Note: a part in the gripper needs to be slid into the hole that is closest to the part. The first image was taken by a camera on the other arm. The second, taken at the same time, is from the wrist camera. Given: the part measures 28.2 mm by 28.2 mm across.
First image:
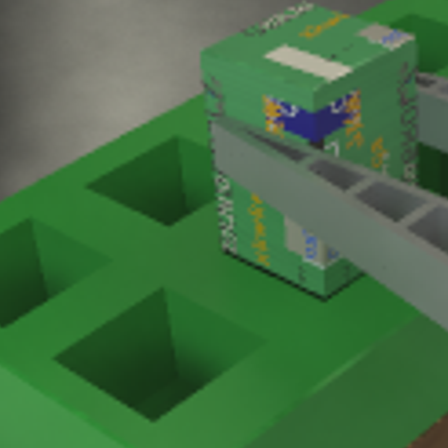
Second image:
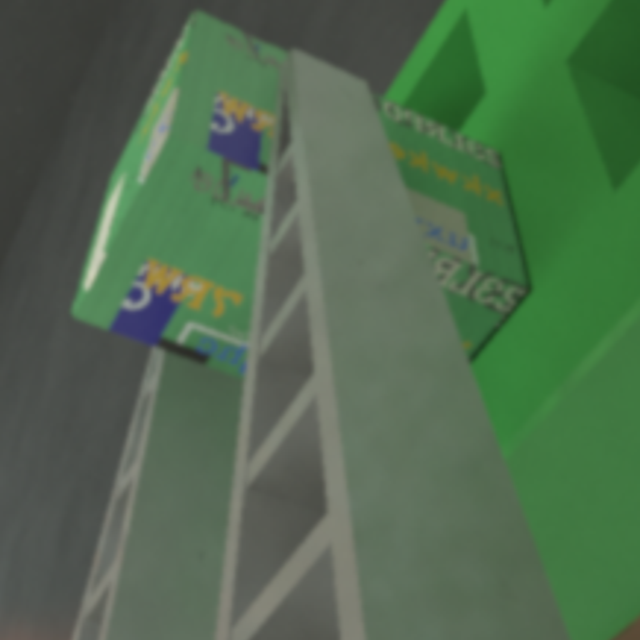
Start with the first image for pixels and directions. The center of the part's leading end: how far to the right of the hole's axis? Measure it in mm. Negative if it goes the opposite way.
0.2

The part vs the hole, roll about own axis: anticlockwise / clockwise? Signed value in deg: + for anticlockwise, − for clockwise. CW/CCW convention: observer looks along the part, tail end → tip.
0.0

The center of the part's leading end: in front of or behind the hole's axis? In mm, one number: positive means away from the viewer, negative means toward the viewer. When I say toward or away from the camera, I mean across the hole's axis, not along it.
0.1

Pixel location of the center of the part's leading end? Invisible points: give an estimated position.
(320, 242)

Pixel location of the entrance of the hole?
(319, 243)

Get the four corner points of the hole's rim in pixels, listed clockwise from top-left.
(219, 251), (314, 191), (419, 236), (324, 302)

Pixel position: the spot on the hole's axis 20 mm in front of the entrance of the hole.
(313, 157)

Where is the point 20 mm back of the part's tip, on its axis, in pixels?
(314, 156)

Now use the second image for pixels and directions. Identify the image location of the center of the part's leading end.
(453, 290)

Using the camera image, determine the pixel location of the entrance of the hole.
(453, 291)

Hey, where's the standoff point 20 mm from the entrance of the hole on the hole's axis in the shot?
(317, 235)

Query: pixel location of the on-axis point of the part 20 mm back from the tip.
(317, 233)

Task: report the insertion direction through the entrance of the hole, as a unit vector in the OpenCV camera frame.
[0.88, 0.38, 0.28]

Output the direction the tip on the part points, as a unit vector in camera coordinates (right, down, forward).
[0.88, 0.38, 0.28]

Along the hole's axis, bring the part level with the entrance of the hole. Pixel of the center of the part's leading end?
(454, 291)

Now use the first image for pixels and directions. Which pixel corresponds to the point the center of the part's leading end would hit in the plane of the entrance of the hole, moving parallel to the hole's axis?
(320, 243)
